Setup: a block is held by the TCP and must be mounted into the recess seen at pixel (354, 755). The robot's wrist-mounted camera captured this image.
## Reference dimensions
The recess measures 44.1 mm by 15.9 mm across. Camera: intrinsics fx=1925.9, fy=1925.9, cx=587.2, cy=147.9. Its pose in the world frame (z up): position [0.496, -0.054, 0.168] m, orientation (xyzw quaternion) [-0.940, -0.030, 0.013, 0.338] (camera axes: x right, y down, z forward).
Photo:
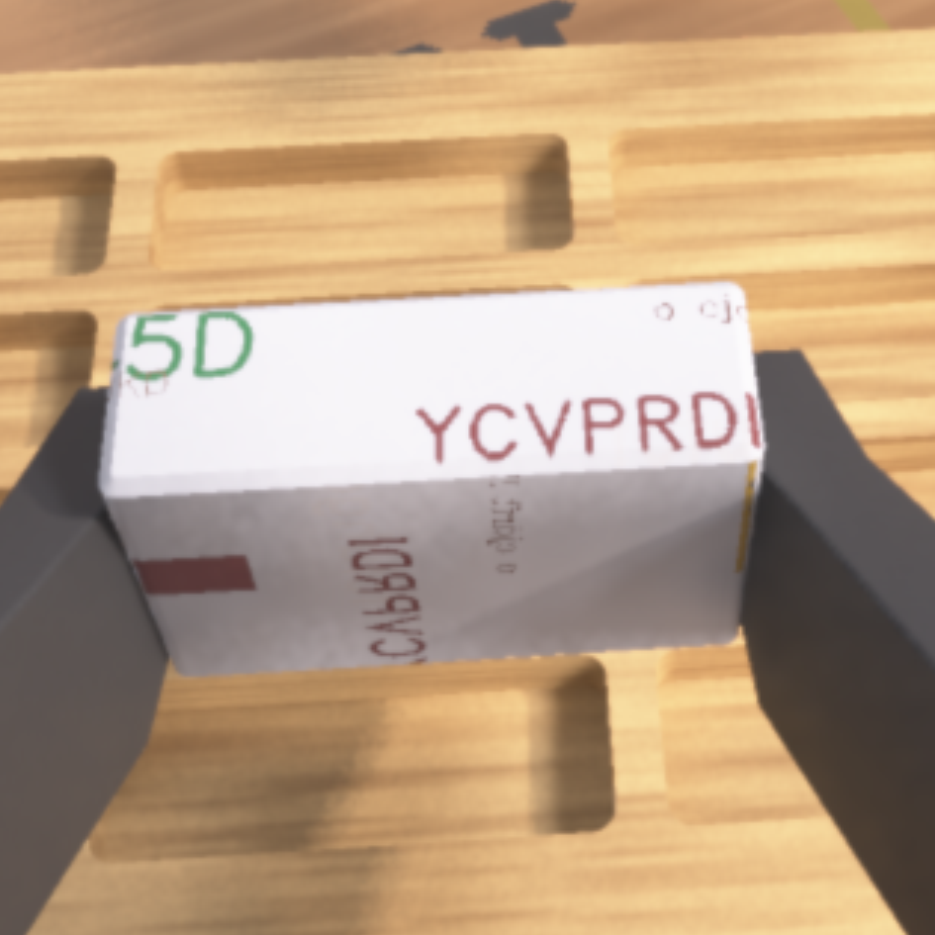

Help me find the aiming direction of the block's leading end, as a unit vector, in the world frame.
[0.00, 0.02, -1.00]
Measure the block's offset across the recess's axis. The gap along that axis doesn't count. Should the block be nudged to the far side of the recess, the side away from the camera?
No
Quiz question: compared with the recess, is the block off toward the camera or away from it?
Away from it
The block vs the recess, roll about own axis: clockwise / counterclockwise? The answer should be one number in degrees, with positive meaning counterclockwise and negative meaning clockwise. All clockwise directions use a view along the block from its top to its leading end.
0
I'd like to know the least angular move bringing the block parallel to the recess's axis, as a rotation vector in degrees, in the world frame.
[-1, 0, 0]
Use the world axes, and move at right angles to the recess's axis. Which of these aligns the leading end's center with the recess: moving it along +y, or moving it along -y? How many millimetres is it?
4.2 mm -y
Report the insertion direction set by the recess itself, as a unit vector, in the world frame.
[0.00, 0.00, -1.00]
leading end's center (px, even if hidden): (457, 580)
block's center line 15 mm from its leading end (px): (445, 485)
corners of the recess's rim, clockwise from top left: (104, 683), (605, 652), (618, 830), (85, 864)
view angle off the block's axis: 26 degrees
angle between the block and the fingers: 60 degrees
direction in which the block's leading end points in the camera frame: [0.00, 0.62, 0.78]
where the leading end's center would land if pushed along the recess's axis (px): (473, 714)
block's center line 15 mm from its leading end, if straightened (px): (445, 482)
